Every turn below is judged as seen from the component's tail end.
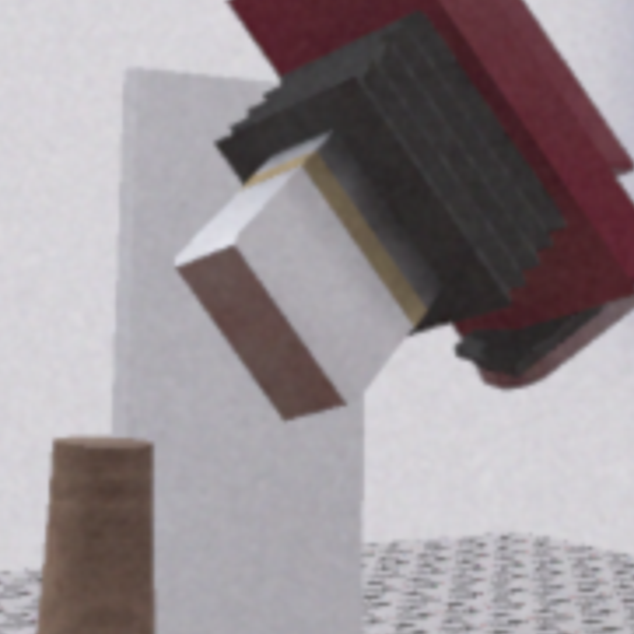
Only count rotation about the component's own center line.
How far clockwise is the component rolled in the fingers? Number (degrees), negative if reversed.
16
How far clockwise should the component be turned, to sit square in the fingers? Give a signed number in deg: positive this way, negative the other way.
-16
